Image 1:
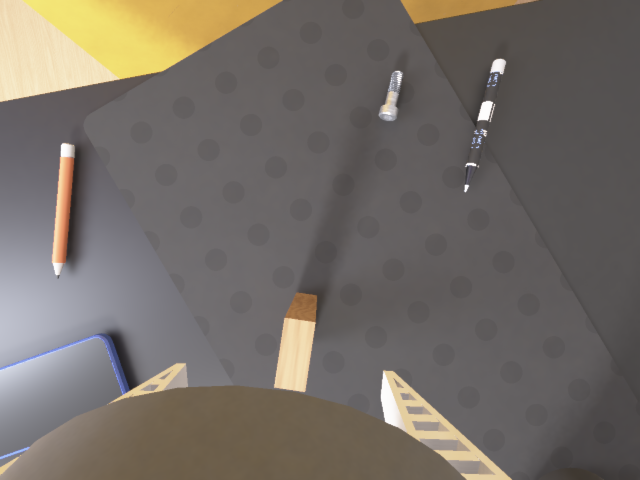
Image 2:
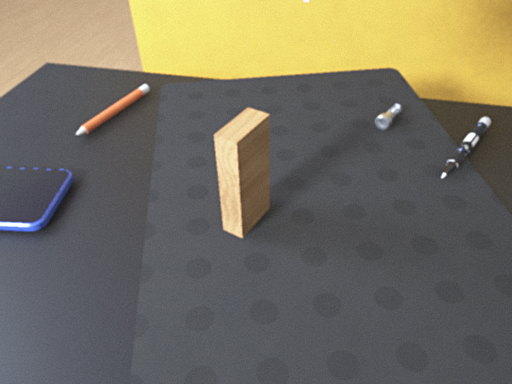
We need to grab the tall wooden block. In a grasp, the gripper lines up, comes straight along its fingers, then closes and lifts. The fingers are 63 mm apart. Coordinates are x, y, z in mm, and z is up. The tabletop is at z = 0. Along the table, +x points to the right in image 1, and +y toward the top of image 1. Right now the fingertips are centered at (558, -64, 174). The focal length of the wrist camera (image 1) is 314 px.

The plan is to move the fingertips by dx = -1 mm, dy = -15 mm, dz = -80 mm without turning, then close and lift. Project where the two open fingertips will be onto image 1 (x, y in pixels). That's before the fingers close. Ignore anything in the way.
(244, 343) and (353, 347)

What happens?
The fingers miss it, and close on air.

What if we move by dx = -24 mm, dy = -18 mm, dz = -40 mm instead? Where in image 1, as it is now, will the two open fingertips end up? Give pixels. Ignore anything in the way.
(172, 378) and (311, 383)

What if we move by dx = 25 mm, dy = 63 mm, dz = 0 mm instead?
(264, 182) and (459, 189)

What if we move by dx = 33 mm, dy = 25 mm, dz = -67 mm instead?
(301, 275) and (418, 279)

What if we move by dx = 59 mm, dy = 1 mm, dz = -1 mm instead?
(368, 372) and (560, 379)
